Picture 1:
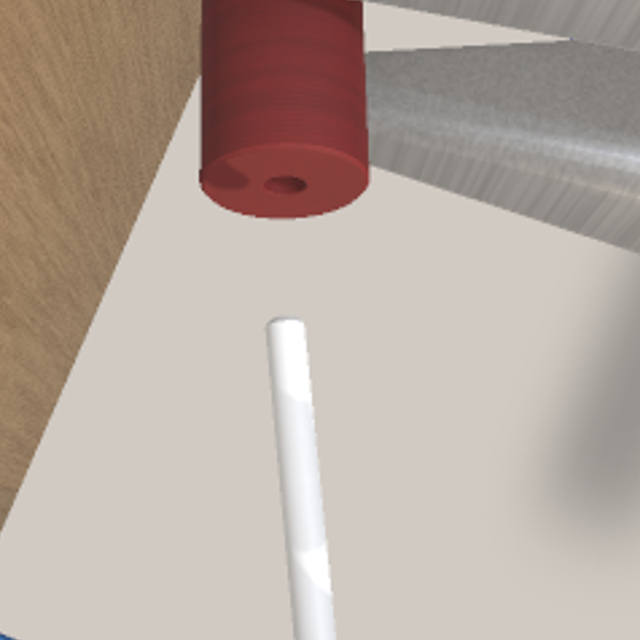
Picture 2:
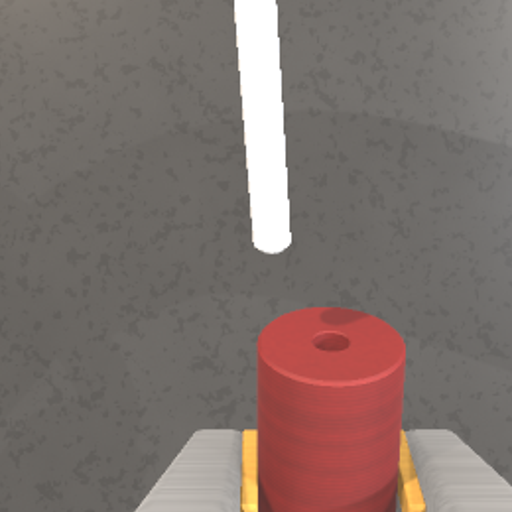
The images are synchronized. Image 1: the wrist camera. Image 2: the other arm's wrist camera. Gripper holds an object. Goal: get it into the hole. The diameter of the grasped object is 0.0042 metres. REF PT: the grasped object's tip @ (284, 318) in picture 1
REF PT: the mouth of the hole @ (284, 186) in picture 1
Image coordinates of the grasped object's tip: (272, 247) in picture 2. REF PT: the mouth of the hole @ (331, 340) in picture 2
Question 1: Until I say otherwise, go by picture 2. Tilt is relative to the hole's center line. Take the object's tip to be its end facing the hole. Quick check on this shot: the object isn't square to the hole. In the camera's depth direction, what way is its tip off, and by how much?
Away from the camera, 5°
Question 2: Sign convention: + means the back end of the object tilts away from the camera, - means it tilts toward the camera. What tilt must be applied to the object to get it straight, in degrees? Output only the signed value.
+5
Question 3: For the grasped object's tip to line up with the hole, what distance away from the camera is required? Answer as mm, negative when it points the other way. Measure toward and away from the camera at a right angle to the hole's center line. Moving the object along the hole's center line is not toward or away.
0.5
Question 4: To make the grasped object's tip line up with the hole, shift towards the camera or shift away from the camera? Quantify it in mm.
Away, 0.5 mm
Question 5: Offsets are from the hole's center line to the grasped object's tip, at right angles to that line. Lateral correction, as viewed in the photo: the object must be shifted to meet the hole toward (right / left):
Right
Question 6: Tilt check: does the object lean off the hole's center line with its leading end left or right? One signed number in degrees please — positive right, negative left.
4
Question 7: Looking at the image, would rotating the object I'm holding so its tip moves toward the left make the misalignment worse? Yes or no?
No
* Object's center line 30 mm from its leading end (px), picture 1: (312, 610)
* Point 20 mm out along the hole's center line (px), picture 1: (287, 374)
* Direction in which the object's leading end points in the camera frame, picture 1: [-0.09, -0.97, 0.22]
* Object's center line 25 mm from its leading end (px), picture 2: (257, 30)
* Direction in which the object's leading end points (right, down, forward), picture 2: [0.07, 0.92, 0.38]
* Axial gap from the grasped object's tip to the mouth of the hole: 12.0 mm
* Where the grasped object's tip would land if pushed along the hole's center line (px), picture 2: (272, 341)
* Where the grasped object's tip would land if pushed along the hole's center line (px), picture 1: (282, 214)
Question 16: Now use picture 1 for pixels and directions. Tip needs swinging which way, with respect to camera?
Away from the camera.
